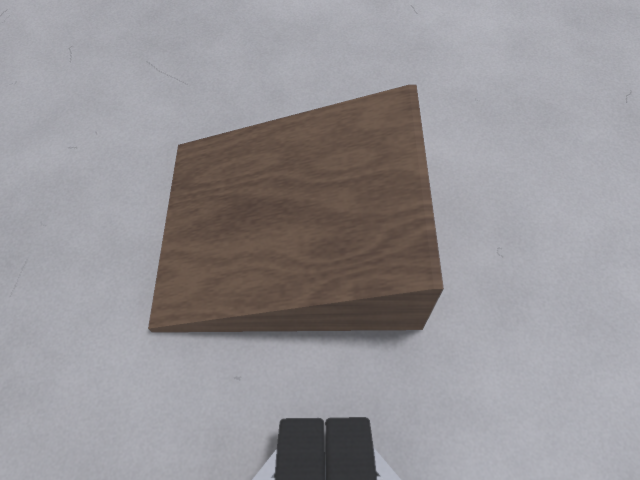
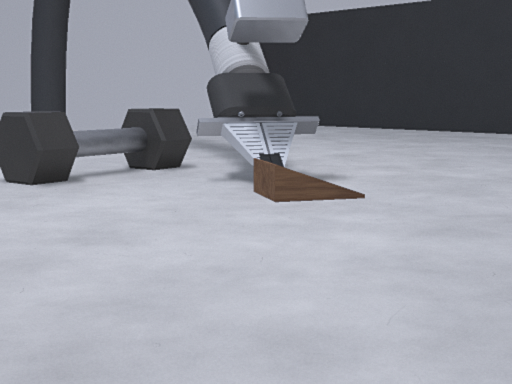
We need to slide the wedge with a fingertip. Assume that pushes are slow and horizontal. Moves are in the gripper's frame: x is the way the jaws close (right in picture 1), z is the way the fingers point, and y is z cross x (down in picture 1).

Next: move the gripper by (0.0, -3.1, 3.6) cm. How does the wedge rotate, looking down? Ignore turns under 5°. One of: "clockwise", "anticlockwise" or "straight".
straight
